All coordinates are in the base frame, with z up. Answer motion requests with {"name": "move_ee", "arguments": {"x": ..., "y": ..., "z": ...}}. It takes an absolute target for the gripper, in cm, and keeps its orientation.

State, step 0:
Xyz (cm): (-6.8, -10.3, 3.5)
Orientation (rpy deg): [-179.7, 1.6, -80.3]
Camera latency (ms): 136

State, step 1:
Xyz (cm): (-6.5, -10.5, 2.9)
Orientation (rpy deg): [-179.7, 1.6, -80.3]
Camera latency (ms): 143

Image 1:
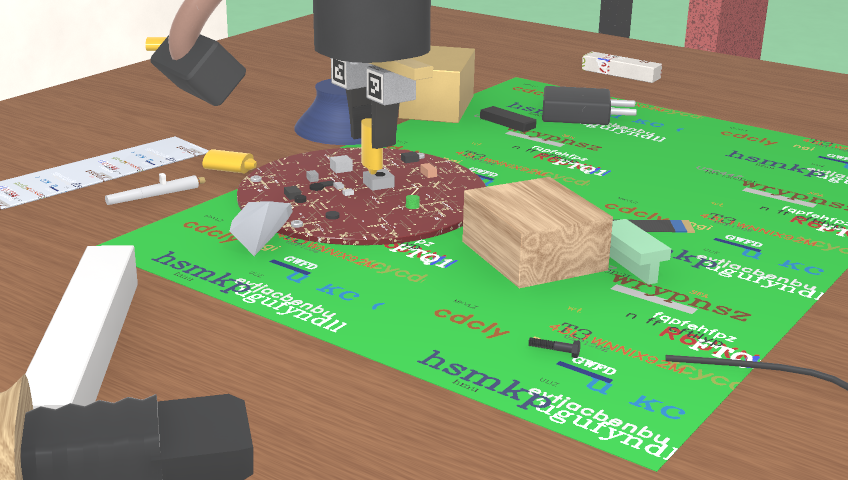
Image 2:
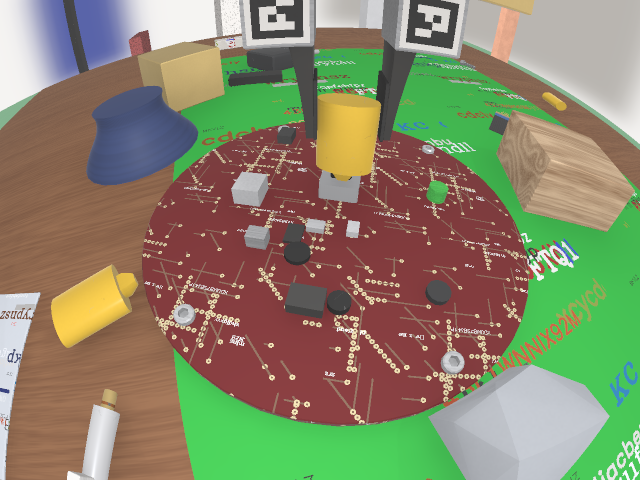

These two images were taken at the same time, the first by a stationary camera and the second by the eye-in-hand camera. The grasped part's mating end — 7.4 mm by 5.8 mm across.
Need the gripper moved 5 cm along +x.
{"name": "move_ee", "arguments": {"x": -1.5, "y": -10.5, "z": 2.9}}

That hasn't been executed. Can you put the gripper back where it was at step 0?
{"name": "move_ee", "arguments": {"x": -6.8, "y": -10.3, "z": 3.5}}
